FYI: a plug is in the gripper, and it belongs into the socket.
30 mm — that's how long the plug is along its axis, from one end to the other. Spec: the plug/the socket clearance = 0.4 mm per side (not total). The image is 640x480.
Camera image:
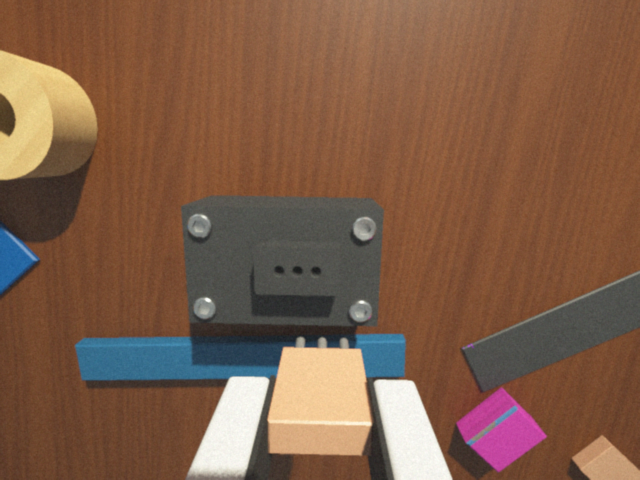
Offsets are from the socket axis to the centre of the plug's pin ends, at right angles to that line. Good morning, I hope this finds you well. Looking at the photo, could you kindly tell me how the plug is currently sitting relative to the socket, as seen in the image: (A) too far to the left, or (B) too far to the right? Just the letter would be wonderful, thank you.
B
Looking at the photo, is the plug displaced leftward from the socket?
No
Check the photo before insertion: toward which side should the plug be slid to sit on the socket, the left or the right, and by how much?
The left, 8 mm
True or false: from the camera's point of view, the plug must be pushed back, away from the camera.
False
